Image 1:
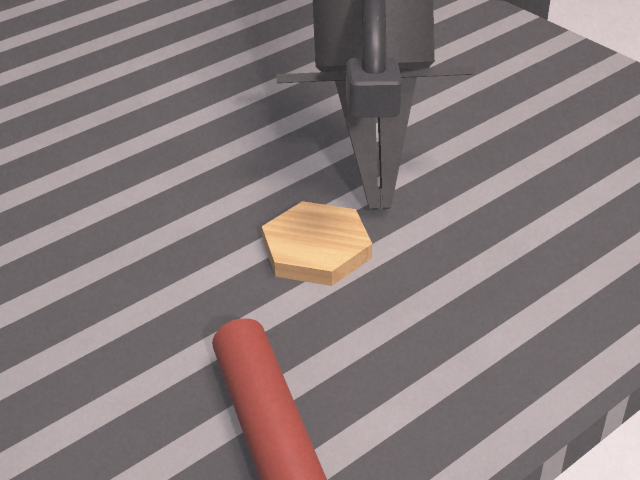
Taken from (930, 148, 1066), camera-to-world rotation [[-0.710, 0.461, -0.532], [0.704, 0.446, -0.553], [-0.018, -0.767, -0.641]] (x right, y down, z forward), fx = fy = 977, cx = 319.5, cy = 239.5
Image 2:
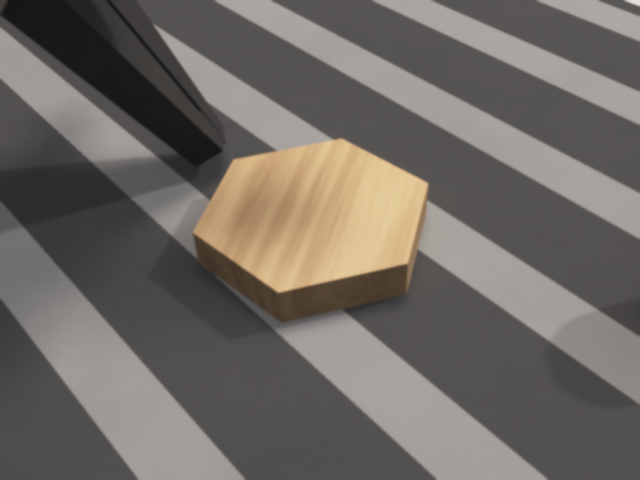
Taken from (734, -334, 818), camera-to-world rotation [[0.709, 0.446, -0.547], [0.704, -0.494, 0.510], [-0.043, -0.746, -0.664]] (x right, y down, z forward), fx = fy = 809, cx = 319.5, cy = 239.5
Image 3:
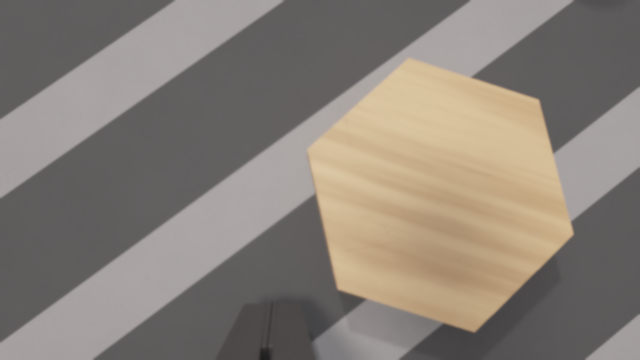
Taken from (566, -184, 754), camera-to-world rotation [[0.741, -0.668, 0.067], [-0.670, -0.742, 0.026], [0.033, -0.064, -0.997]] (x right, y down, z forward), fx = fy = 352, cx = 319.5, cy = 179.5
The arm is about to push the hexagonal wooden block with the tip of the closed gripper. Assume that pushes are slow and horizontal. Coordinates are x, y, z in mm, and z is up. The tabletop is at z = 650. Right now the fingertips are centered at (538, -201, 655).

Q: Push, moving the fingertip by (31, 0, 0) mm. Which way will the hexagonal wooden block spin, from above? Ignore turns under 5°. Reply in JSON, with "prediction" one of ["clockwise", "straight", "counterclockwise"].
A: {"prediction": "straight"}

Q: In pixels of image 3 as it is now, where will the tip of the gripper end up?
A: (358, 239)

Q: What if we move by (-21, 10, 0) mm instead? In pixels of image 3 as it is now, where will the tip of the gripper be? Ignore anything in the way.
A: (188, 341)
